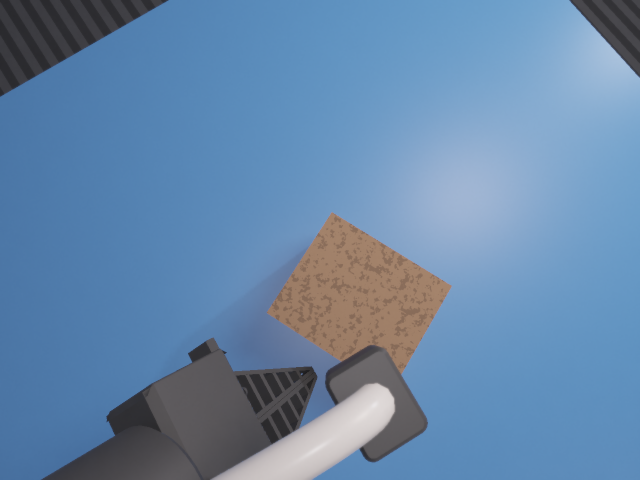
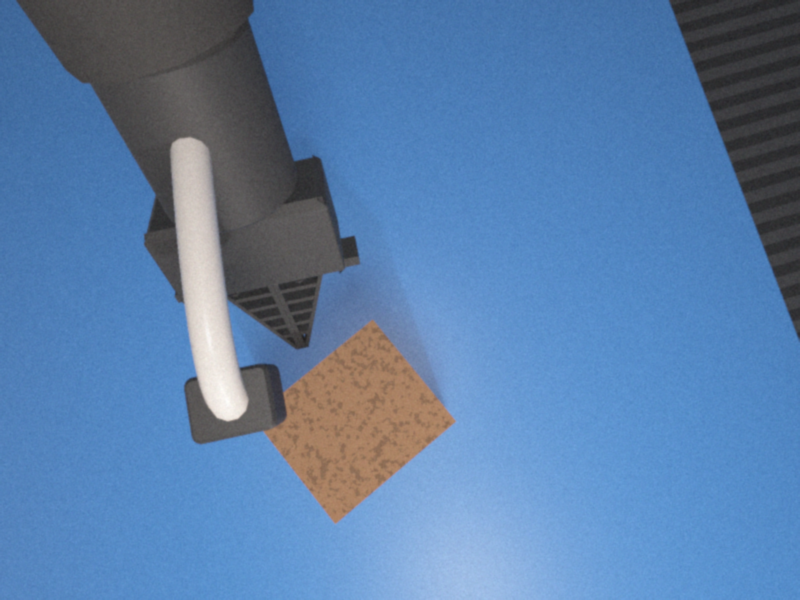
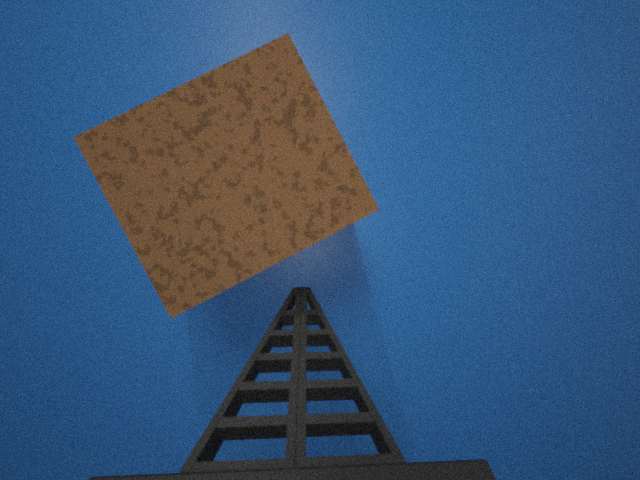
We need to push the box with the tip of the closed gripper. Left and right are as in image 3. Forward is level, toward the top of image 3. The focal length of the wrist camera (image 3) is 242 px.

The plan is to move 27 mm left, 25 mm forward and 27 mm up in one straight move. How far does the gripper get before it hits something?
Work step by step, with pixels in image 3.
Path of the gripper's tip: [301, 291] to [227, 242]
Height above the table: 33 mm to 60 mm
After 21 mm, a finger hits the box at [263, 268].
Answer: About 21 mm

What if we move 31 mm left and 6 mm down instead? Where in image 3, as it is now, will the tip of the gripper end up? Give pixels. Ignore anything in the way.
[243, 289]

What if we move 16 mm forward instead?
[301, 260]
